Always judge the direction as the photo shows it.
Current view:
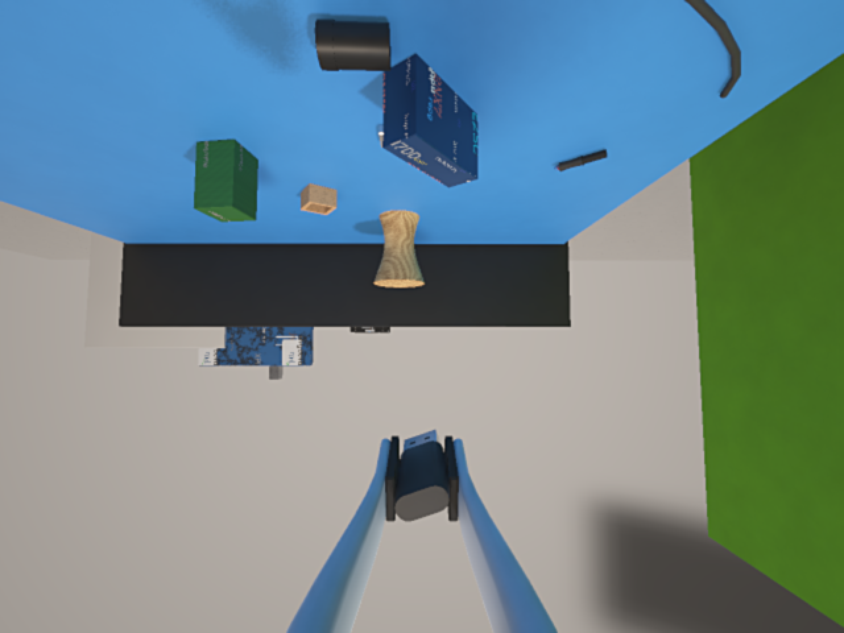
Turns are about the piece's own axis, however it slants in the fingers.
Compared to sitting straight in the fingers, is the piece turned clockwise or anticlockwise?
Anticlockwise
